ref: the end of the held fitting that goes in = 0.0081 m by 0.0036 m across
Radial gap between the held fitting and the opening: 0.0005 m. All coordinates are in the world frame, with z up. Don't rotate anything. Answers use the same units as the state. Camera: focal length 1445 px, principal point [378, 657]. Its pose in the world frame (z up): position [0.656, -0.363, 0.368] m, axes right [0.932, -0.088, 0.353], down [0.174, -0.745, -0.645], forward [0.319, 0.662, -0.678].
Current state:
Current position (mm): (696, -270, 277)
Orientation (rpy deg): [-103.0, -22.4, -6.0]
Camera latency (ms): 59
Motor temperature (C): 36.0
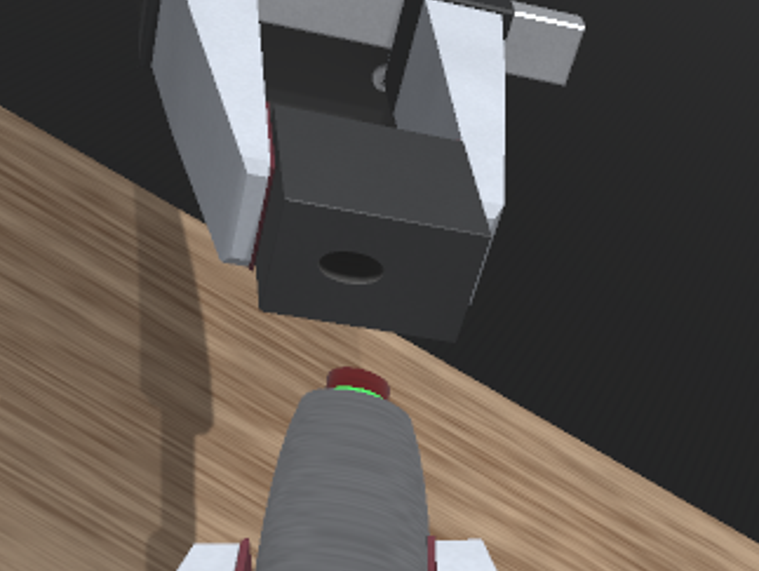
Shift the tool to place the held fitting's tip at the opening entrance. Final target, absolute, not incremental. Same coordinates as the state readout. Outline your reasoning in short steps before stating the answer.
Now at (696, -270, 277)
Move by (2, 28, -1)
x: 696 + 2 = 698
y: -270 + 28 = -242
z: 277 - 1 = 276
=> (698, -242, 276)
